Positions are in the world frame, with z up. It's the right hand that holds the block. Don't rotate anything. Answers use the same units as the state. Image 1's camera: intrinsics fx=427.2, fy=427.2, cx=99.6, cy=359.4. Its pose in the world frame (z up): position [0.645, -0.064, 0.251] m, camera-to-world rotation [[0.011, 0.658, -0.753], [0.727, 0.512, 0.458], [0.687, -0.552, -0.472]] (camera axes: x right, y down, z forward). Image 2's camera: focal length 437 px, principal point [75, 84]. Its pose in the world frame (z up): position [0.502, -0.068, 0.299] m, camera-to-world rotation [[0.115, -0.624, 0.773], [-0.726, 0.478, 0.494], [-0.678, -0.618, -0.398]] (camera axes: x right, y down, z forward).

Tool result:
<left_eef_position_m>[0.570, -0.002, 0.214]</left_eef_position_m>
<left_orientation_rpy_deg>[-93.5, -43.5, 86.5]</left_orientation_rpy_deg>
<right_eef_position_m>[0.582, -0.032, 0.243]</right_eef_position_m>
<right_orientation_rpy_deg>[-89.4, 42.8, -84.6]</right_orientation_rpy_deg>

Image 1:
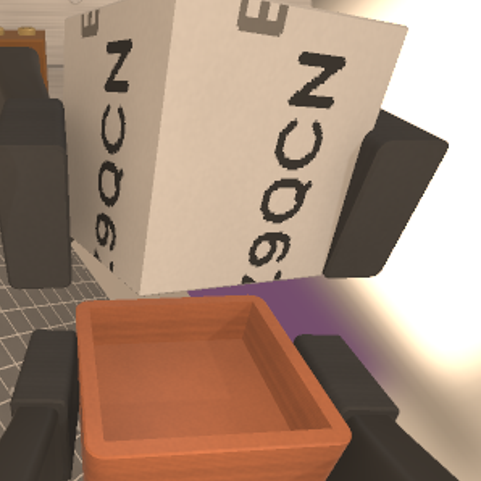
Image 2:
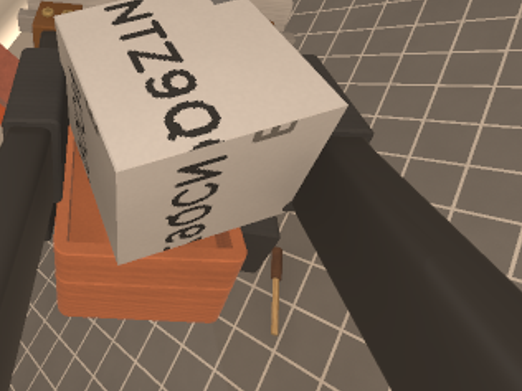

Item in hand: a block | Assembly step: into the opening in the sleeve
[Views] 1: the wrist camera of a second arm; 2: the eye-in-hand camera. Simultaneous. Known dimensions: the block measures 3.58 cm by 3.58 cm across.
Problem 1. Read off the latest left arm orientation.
[-93.5, -43.5, 86.5]
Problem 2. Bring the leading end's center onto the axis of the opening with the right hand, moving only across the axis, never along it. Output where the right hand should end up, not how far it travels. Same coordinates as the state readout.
[0.592, -0.029, 0.245]
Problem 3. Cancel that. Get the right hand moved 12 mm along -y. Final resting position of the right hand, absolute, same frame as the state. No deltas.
[0.582, -0.044, 0.243]
